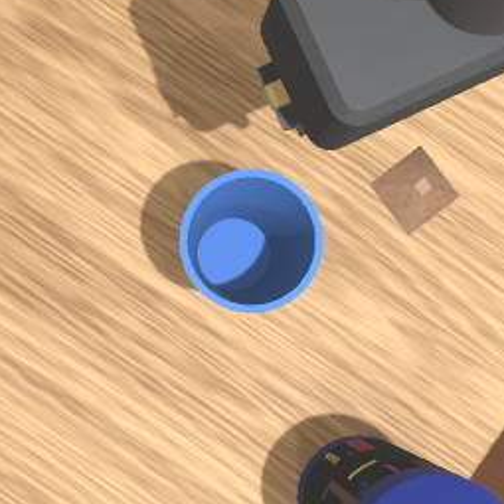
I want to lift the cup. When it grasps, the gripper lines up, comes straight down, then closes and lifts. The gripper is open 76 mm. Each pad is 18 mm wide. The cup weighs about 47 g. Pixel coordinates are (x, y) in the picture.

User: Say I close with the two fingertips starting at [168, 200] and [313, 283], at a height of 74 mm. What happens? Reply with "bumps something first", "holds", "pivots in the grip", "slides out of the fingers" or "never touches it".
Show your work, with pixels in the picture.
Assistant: Way in: clear.
The fingers overlap it by 6 mm from their tips.
Width at the pads: 63 mm
Once gripped, the pads press on it head-on.
Weight: about 47 g
Center of mass: [240, 248], 3 mm horizontally from the middle of where it's gripped
The pads can hold that.
Answer: holds
